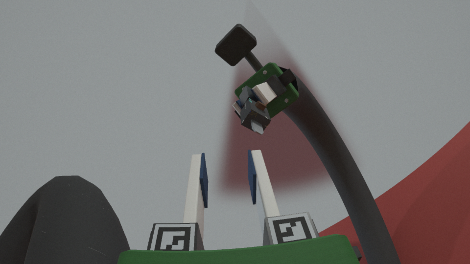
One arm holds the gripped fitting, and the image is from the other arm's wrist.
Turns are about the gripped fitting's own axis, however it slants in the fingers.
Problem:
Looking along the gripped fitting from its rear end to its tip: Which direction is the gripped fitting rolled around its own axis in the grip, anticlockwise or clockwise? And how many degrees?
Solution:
Clockwise, 17 degrees

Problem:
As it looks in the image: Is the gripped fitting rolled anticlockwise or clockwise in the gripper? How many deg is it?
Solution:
Anticlockwise, 17 degrees
